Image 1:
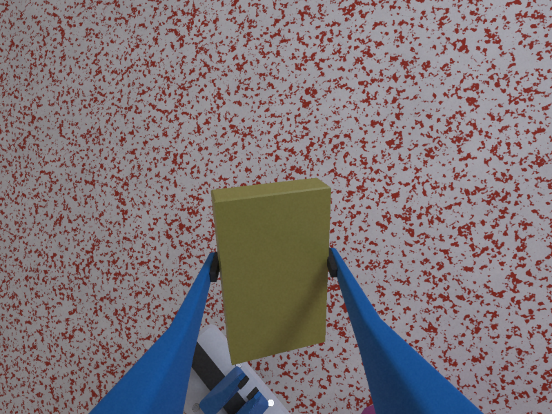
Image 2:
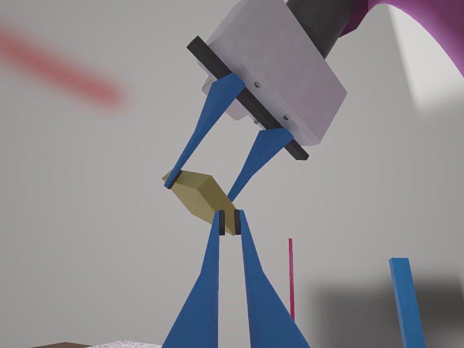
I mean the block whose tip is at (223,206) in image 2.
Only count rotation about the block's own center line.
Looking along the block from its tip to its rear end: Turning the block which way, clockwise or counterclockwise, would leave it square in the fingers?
Counterclockwise
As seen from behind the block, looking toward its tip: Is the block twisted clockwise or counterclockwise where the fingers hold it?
Counterclockwise
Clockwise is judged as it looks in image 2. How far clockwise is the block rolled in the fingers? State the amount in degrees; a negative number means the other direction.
15
